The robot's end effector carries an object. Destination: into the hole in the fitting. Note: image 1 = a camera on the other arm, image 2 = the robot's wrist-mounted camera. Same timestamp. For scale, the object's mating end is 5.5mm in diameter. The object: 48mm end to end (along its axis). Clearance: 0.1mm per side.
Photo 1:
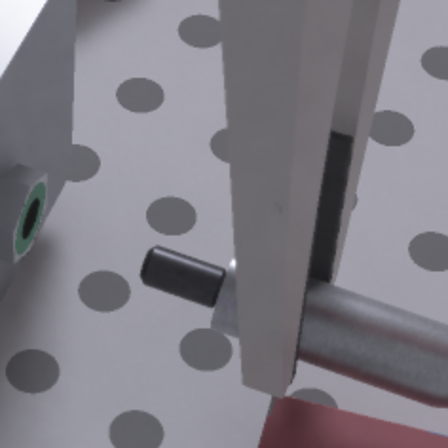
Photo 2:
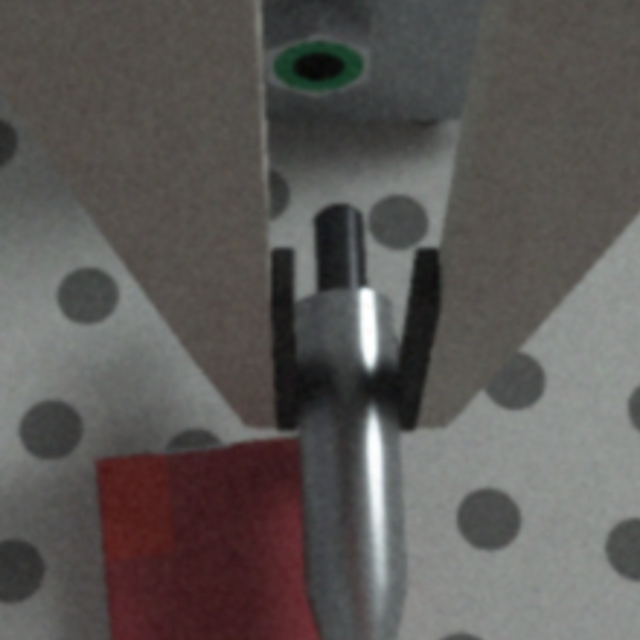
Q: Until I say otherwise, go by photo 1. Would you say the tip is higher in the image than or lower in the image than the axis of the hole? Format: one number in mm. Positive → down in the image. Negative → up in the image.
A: +0.8

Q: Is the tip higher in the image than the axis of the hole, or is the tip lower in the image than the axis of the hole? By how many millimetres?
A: lower, 0.8 mm

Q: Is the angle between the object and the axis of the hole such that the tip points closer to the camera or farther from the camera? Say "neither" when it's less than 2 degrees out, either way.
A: closer

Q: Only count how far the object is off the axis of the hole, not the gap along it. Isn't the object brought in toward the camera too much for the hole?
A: No

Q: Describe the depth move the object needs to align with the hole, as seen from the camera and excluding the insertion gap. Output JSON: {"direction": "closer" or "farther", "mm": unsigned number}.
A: {"direction": "closer", "mm": 4.0}
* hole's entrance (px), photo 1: (30, 218)
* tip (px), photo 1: (145, 262)
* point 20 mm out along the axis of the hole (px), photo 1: (174, 266)
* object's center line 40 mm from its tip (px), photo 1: (437, 365)
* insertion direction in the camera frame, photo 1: [-0.93, -0.33, 0.17]
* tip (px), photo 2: (338, 210)
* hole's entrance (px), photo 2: (318, 66)
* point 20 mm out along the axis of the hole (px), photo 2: (322, 234)
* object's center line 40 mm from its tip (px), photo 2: (355, 576)
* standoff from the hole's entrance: 15.4 mm
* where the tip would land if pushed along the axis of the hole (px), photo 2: (334, 84)
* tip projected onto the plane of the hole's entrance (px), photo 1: (35, 226)

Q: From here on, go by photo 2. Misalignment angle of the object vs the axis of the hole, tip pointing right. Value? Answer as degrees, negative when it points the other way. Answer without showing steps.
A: -1
